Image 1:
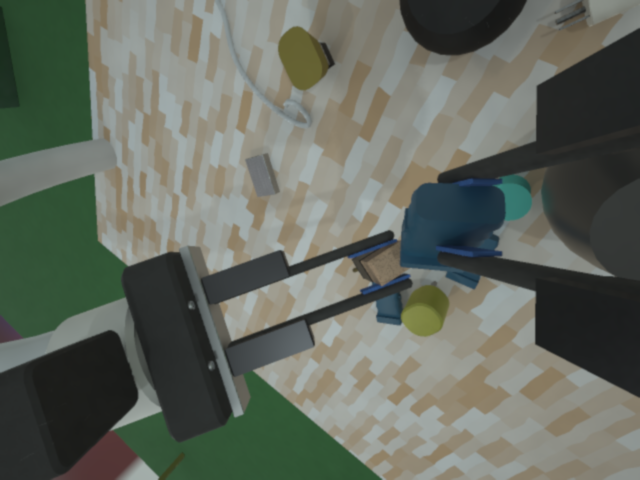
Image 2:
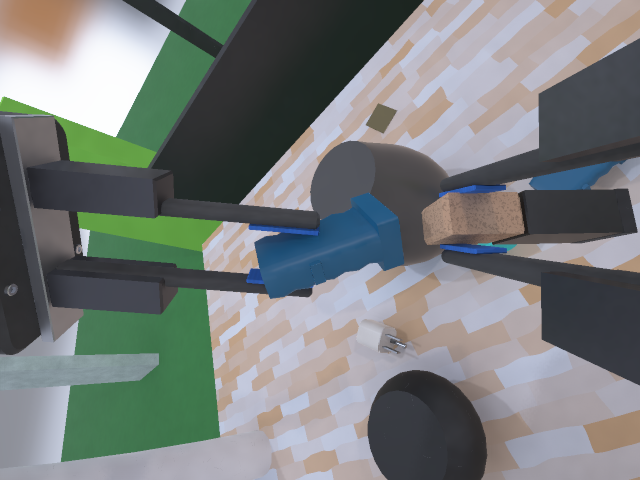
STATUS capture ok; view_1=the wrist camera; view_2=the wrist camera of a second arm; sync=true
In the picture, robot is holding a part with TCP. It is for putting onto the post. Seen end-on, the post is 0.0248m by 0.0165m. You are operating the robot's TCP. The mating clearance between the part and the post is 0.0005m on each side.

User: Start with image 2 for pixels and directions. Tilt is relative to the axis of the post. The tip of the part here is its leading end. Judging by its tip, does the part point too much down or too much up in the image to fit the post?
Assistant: up
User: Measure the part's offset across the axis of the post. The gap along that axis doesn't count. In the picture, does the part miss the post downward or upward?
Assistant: It misses downward in the picture.
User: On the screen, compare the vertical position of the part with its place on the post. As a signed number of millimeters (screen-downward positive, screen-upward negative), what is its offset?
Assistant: +2 mm
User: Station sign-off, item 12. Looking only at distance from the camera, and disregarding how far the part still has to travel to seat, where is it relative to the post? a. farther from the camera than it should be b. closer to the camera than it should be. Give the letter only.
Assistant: a
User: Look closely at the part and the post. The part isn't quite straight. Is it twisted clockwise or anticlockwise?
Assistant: clockwise
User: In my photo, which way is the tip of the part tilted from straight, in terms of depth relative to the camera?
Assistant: Away from the camera
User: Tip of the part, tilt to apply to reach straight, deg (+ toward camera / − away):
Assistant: 3°
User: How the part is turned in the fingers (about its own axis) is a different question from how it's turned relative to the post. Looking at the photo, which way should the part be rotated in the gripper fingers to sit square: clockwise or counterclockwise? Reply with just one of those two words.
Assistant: counterclockwise
